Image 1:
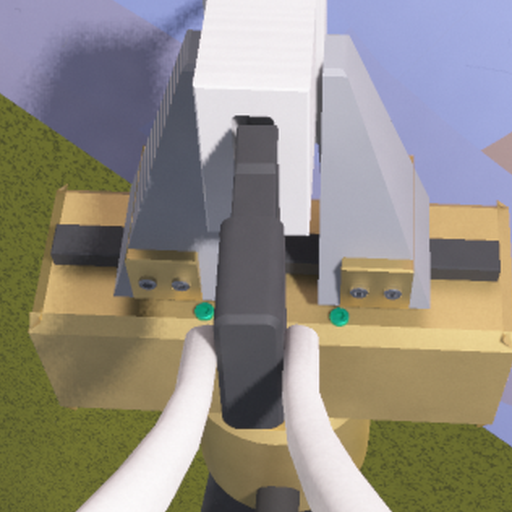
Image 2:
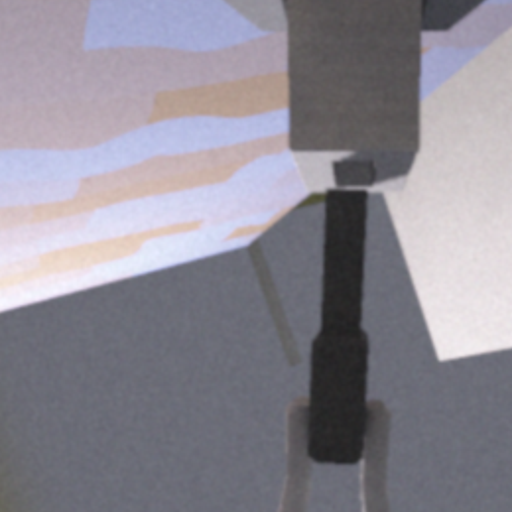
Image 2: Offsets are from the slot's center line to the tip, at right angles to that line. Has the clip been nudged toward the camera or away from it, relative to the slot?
Away from it
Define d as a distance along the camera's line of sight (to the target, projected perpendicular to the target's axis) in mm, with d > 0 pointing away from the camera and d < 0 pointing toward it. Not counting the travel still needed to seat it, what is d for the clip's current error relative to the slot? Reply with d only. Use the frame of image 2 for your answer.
1.9
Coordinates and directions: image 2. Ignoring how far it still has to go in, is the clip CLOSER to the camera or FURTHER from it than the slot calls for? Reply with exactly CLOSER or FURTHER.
FURTHER
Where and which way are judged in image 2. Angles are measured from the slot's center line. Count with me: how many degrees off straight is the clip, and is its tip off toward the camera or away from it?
3 degrees, toward the camera.
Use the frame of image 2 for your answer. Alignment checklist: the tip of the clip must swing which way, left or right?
left
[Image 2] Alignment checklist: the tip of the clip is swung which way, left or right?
right
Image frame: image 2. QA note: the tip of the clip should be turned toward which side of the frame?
Left
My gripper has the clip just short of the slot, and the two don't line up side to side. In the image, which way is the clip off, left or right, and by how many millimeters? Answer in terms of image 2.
Left, 1.2 mm
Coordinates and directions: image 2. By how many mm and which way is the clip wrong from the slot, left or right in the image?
1.2 mm left
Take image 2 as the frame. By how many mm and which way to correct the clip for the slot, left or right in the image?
1.2 mm right
